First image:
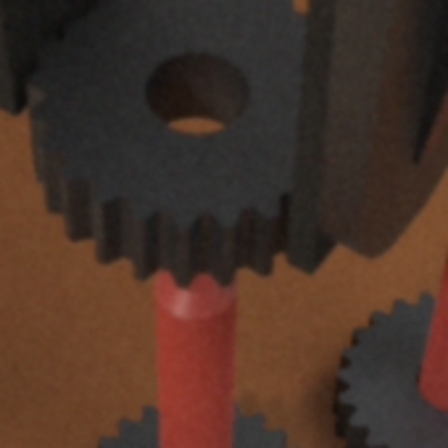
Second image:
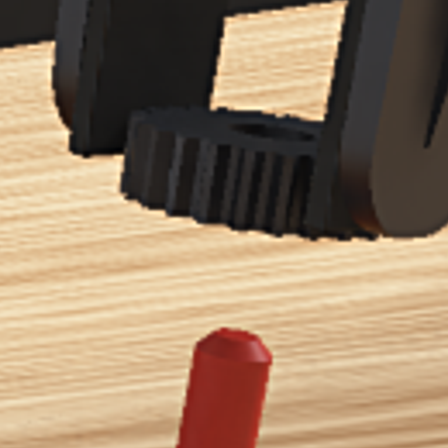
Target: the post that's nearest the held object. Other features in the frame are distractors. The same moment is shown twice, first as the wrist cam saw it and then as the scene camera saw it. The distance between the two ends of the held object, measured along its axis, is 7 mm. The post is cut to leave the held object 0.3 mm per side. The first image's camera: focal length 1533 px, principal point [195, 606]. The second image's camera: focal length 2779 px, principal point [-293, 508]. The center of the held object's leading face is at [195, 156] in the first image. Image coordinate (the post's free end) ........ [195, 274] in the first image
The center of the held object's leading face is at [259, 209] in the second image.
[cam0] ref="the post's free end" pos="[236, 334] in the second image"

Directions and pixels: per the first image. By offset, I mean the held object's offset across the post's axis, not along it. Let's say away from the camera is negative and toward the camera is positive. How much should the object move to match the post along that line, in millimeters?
+1.7 mm
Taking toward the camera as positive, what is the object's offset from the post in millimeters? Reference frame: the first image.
-1.7 mm
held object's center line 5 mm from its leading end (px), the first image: [196, 111]
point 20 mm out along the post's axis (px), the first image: [196, 99]
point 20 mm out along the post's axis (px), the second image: [276, 121]
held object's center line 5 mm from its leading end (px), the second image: [268, 154]
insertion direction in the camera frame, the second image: [-0.12, 0.94, 0.33]
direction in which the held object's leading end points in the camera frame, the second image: [-0.10, 0.95, 0.30]
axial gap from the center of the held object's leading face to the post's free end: 12.2 mm
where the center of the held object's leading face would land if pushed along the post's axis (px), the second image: [235, 338]
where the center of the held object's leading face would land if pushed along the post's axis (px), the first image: [195, 258]
